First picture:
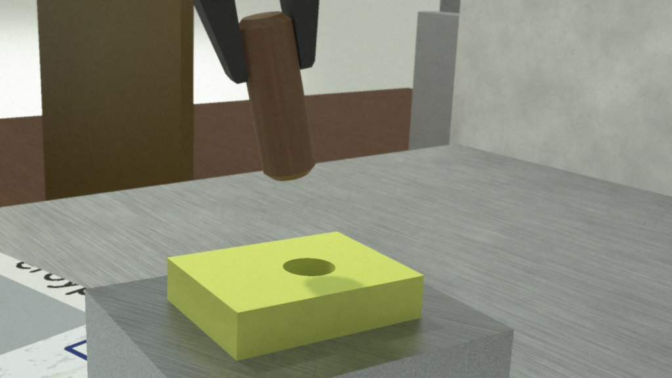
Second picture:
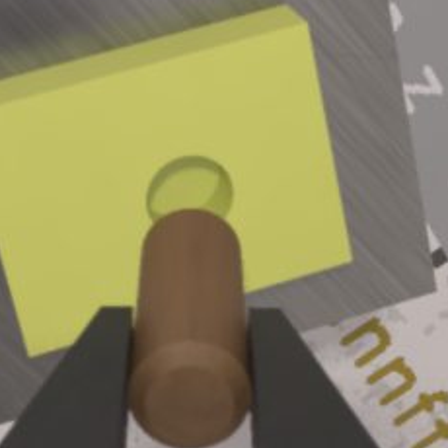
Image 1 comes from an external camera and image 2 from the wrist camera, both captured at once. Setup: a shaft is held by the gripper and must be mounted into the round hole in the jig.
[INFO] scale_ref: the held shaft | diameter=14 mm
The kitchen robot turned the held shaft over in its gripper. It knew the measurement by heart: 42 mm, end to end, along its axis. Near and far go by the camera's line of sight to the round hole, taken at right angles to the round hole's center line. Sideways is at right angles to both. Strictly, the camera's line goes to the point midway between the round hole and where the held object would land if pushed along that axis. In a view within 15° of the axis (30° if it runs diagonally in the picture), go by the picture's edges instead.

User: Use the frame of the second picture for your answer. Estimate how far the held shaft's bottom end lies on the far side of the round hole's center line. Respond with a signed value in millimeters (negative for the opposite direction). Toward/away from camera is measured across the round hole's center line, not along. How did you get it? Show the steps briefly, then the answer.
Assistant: The second picture: tip at x=191, y=248, round hole at x=190, y=197
The first picture: tip at x=290, y=174, round hole at x=309, y=266
Let g be the gap along the axis, d the offset away from the second picture's camera, and s the offset to the right in the second picture
s ≈ -3.5 mm
In the second picture it looks 6.3 mm out along the axis: 0.42 g + 0.91 d + 0.02 s = 6.3
In the first picture it looks 24.0 mm out along the axis: 0.94 g - 0.23 d + 0.25 s = 24.0
Solving: g = 25.3 mm, d = -4.7 mm
=> -4.7

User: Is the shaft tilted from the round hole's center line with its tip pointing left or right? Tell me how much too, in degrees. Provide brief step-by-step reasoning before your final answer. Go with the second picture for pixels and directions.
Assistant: Tip at x=191, y=248
30 mm back along its center line: x=190, y=354
If it were straight, that would be at x=243, y=347
The difference has a component of 50.0 px left
At about 8.36 px/mm, that's 50.0 / 8.36 = 6.0 mm
Its rear end leans asin(6.0 / 30) = 12° that way, so its tip points right
=> Right, 12°
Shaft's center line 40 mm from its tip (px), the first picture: x=263, y=22
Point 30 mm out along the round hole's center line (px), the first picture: x=313, y=158
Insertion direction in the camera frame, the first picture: [-0.04, 0.97, 0.25]
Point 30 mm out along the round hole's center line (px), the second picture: x=235, y=275
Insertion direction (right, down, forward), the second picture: [-0.23, -0.28, 0.93]
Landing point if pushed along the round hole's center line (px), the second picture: x=157, y=184
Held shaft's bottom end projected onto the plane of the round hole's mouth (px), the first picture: x=287, y=265
